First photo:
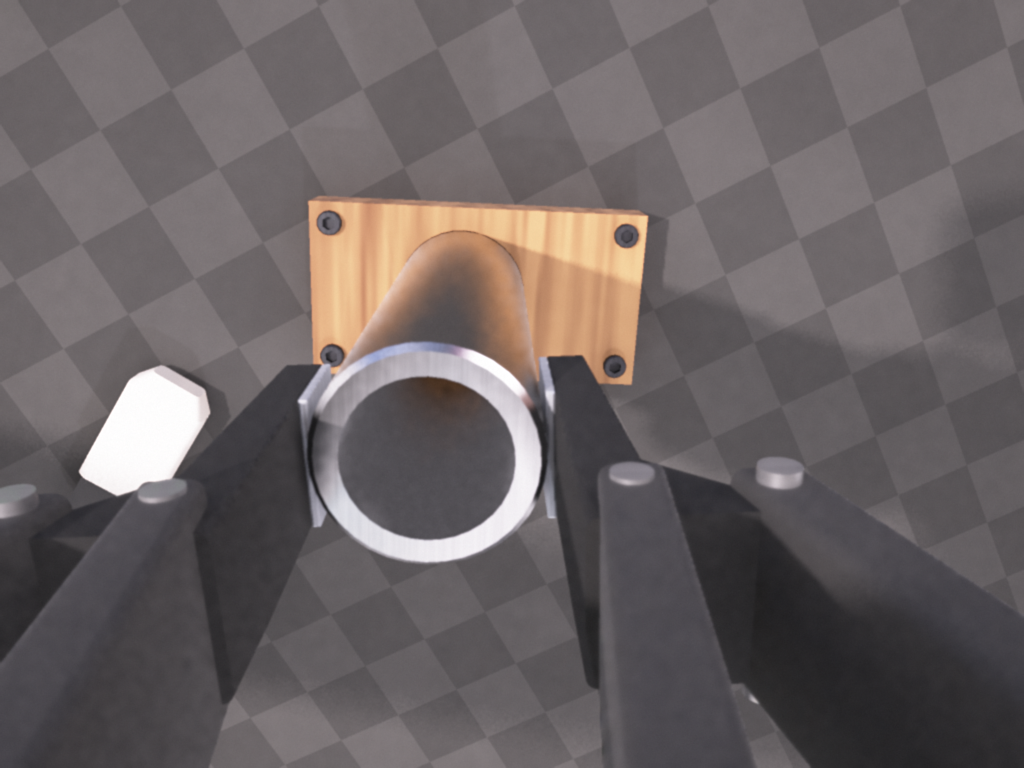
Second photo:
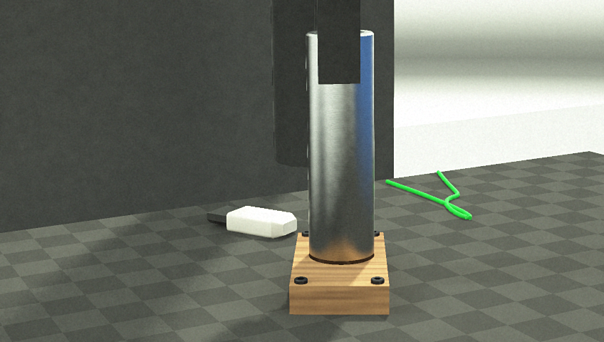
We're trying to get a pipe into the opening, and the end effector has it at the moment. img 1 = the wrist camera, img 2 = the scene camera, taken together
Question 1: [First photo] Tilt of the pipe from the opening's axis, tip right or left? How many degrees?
0°
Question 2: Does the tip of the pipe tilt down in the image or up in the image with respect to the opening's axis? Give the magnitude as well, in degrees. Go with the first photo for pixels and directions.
0°
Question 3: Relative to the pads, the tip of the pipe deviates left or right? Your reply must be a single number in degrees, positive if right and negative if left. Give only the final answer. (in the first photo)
1
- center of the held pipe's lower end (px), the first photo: (461,294)
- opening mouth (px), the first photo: (461,293)
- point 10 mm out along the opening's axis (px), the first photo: (460,300)
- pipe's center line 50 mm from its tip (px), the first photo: (451,341)
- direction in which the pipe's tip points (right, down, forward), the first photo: [-0.02, -0.31, 0.95]
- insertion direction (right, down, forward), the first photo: [-0.02, -0.31, 0.95]
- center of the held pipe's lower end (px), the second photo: (341,251)
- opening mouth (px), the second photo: (341,254)
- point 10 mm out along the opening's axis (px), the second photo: (341,236)
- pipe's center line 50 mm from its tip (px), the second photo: (340,158)
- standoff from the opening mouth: 1.8 mm
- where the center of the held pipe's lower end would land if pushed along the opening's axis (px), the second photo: (341,254)
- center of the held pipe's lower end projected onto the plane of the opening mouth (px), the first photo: (461,292)
